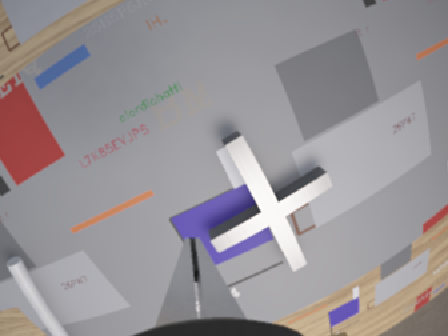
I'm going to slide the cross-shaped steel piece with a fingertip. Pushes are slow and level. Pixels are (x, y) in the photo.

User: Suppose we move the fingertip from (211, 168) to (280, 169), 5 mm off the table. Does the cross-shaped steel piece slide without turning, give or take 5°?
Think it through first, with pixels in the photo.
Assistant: In the photo, it goes mostly right.
The center of mass is at (270, 209).
The push's line passes above the center of mass.
Pushing right, above the center of mass, turns it clockwise.
Answer: No
